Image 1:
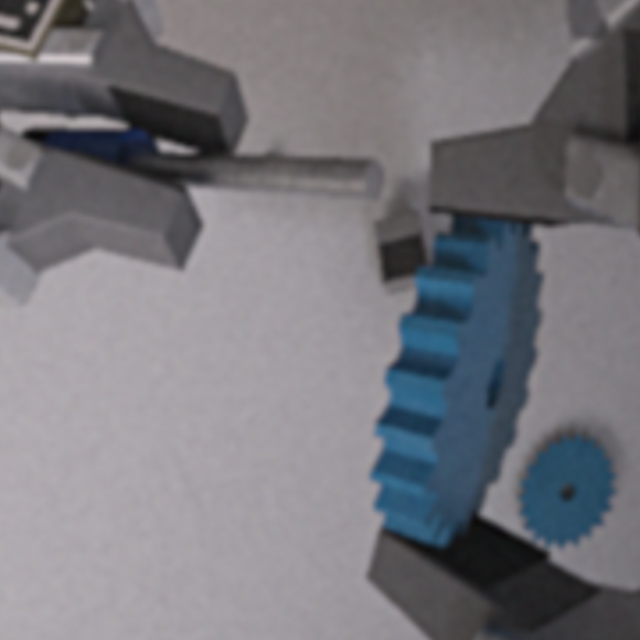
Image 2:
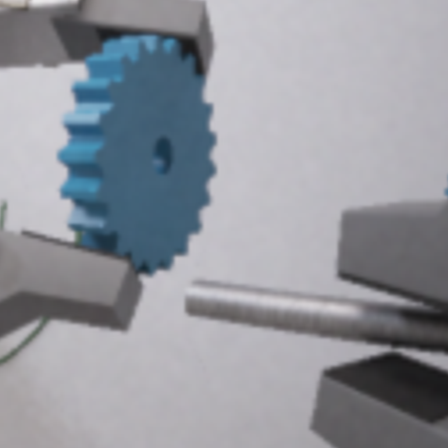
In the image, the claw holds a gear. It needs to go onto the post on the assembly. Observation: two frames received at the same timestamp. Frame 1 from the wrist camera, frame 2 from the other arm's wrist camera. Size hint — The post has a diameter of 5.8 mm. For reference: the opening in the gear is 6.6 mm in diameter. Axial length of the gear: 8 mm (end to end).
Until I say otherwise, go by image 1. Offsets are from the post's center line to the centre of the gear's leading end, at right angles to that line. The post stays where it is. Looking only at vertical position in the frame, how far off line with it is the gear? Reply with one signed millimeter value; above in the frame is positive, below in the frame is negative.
-23.5 mm

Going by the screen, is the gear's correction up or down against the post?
The correction is up on the screen.
